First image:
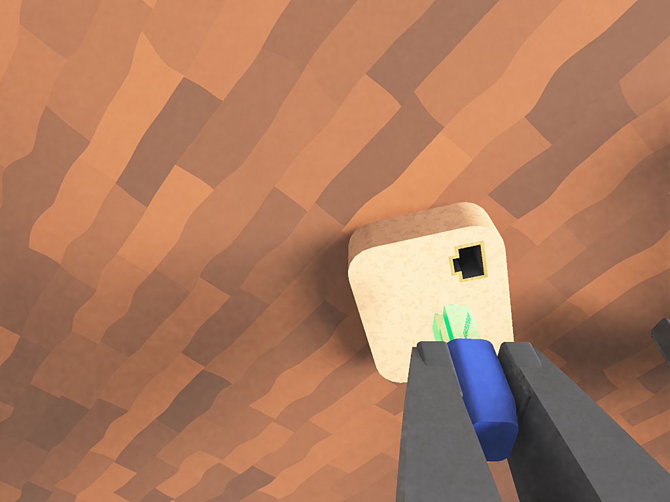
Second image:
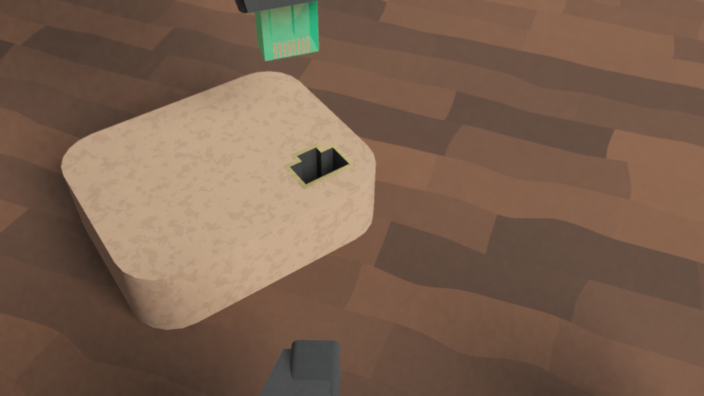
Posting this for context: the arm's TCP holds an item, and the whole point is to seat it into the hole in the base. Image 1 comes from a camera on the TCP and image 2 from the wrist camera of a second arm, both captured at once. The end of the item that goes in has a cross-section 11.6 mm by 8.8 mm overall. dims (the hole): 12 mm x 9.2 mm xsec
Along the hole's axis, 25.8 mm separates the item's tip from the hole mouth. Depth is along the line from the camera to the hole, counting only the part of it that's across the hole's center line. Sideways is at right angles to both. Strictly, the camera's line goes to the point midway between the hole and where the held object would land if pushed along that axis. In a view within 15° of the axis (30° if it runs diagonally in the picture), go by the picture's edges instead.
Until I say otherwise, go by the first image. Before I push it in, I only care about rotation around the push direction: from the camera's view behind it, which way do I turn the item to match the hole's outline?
Counterclockwise
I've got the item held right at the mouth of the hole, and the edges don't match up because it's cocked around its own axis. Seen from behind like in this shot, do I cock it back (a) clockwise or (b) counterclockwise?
b
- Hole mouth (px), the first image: (471, 262)
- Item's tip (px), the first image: (453, 320)
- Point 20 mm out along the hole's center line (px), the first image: (487, 299)
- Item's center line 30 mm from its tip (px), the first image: (480, 410)
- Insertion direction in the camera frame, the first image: [0.04, -0.51, 0.86]
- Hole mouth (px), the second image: (319, 165)
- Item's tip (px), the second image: (288, 48)
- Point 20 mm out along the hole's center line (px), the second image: (317, 96)
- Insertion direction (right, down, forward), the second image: [-0.01, 0.69, 0.72]
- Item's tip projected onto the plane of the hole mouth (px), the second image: (294, 139)
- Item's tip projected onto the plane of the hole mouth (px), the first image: (437, 269)
